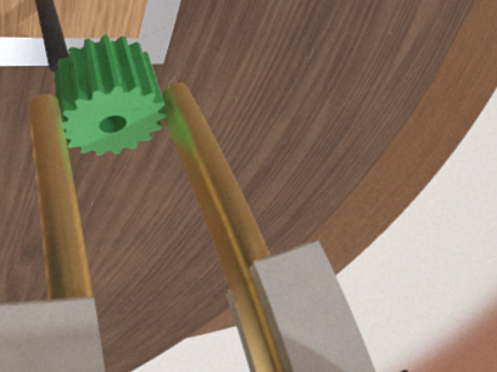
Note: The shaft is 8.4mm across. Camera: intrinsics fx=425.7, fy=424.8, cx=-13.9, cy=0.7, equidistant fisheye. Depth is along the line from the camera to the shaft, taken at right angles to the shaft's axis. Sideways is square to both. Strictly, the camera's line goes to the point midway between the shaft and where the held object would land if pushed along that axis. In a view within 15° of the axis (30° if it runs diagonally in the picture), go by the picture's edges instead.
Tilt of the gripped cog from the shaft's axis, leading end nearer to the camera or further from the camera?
Nearer
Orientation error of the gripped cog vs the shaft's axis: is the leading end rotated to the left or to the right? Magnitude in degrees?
5.4° right
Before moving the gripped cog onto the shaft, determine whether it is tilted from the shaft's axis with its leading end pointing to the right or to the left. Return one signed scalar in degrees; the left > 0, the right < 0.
-5.4
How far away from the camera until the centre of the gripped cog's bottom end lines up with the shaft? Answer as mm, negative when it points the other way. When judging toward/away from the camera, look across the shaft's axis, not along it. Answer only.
+0.4
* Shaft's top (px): [60, 67]
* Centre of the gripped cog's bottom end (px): [102, 72]
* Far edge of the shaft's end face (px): [61, 72]
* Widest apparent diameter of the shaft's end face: 13 px
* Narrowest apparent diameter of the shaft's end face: 10 px
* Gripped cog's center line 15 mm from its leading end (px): [109, 105]
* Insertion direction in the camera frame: [0.00, -0.48, 0.88]
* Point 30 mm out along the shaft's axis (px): [73, 126]
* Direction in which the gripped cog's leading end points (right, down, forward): [0.06, -0.57, 0.82]
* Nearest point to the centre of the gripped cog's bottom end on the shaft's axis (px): [64, 85]
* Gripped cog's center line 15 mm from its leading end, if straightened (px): [112, 102]
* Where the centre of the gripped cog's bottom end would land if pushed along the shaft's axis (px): [96, 55]
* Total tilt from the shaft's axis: 6.9°
